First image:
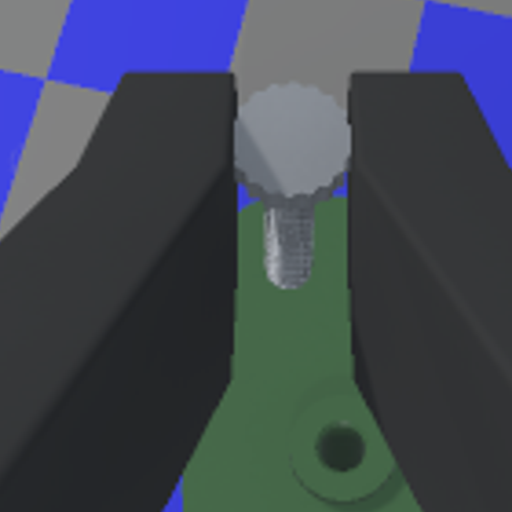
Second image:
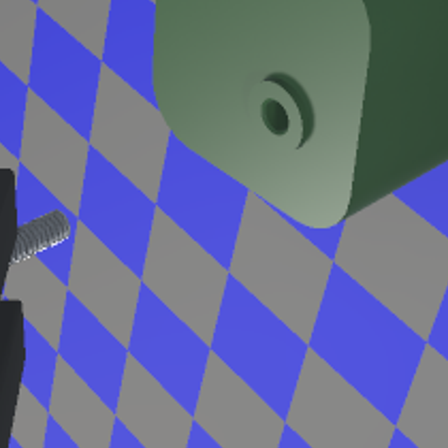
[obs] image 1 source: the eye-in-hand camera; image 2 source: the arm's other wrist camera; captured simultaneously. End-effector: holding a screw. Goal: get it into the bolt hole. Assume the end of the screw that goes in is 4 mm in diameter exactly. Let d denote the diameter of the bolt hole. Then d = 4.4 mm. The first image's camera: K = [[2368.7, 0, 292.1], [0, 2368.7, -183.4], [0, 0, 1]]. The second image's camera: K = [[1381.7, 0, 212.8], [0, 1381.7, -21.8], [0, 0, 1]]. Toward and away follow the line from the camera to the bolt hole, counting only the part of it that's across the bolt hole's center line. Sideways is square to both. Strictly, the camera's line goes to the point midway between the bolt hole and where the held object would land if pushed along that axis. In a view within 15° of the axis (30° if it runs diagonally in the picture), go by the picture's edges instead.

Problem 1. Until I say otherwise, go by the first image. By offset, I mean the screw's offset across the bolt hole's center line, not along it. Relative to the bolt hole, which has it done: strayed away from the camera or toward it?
away
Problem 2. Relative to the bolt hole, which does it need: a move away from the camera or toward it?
toward
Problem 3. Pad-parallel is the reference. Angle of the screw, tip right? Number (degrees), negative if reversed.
0
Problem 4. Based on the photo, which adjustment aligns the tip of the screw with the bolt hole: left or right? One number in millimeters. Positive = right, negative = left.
5
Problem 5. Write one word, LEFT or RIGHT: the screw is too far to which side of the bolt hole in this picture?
LEFT
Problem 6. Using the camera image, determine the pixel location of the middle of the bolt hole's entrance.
[342, 447]
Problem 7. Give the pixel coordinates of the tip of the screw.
[288, 268]
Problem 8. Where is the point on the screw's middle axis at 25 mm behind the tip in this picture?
[291, 148]
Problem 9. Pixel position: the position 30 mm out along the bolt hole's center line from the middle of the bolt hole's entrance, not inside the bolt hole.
[349, 338]
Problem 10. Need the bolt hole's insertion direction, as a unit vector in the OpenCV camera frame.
[0.00, 0.53, 0.85]
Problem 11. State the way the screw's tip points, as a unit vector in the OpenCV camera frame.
[-0.01, 0.53, 0.85]
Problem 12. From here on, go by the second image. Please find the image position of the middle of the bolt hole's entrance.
[274, 117]
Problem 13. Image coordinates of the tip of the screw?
[61, 223]
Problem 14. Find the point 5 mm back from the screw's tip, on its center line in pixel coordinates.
[29, 239]
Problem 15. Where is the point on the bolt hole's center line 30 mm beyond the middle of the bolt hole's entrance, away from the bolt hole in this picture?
[101, 200]
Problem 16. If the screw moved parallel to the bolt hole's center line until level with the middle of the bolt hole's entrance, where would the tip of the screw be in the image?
[245, 134]
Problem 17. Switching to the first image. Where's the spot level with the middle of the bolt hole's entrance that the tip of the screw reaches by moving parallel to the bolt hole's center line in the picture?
[289, 391]
